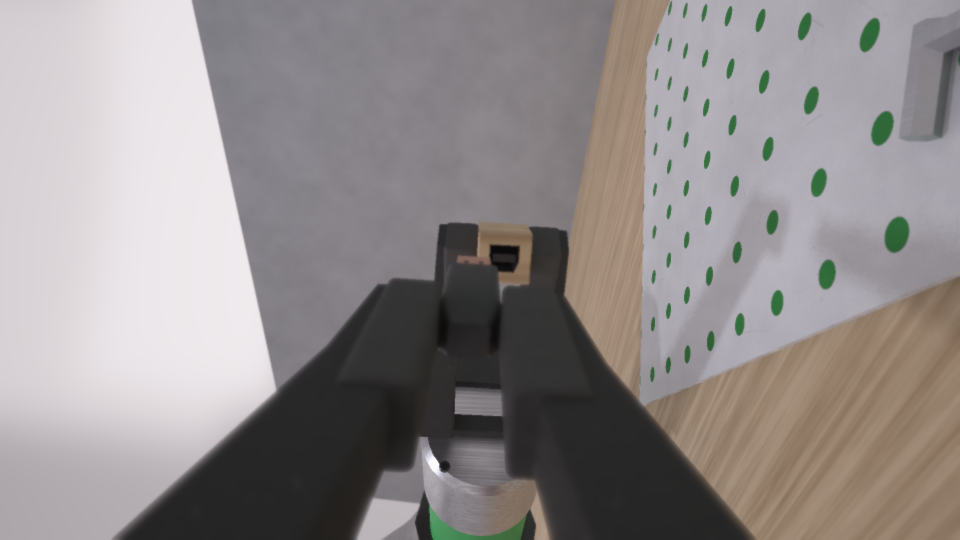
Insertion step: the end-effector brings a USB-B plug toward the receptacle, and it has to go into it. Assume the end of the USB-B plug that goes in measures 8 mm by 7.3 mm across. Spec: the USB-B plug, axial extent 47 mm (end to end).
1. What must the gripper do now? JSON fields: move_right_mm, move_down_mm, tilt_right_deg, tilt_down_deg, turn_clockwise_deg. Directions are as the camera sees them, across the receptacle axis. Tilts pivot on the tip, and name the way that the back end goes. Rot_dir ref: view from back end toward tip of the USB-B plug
{"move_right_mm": 8.5, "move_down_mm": 0.7, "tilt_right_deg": 0, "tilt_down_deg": -4, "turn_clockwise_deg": -1}
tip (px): (473, 270)
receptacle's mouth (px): (504, 258)
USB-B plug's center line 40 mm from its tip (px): (469, 327)
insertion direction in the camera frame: [0.00, -0.20, 0.98]
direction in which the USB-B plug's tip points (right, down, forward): [0.00, -0.26, 0.97]
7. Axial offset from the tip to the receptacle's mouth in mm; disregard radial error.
Unclear when looking along the axis: about 11 to 29 mm. A side view would settle it.
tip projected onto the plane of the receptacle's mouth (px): (474, 256)
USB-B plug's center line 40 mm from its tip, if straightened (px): (469, 314)
